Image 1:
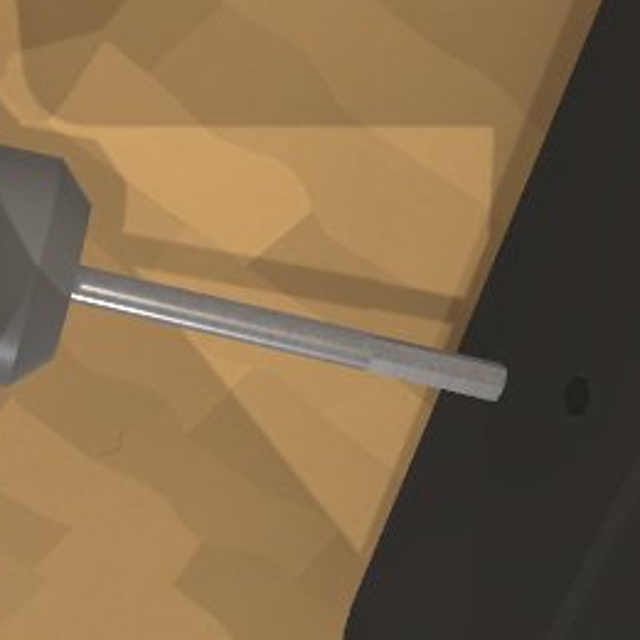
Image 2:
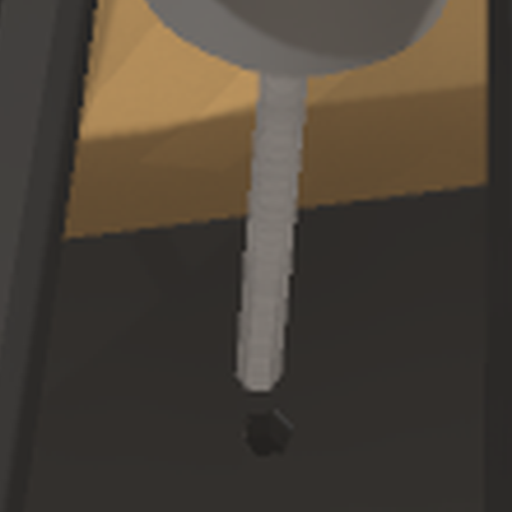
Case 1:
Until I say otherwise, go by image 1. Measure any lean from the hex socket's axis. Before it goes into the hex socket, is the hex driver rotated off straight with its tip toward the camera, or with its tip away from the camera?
It's rotated with its tip toward the camera.

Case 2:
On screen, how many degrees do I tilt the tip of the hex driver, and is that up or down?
8°, up

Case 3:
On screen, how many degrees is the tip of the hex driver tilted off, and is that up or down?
8°, down

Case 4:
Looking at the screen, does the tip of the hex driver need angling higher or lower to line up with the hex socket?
Higher

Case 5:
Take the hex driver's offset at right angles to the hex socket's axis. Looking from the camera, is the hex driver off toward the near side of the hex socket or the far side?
Far side
